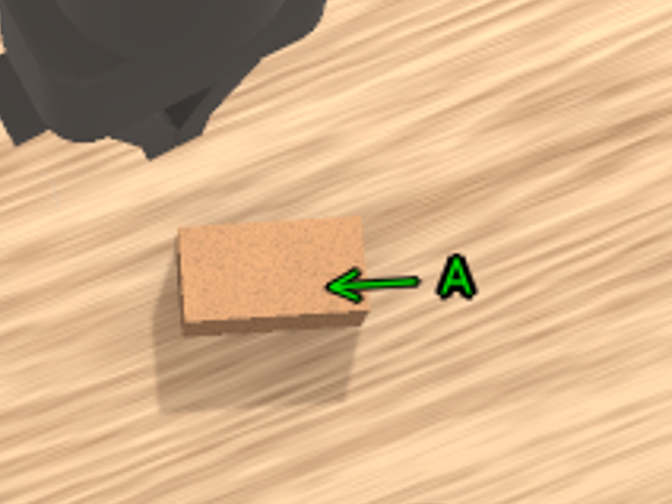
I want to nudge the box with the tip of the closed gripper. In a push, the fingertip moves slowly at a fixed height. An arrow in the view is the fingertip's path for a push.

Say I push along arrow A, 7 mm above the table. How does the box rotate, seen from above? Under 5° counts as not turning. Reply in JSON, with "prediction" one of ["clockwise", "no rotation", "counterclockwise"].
{"prediction": "no rotation"}
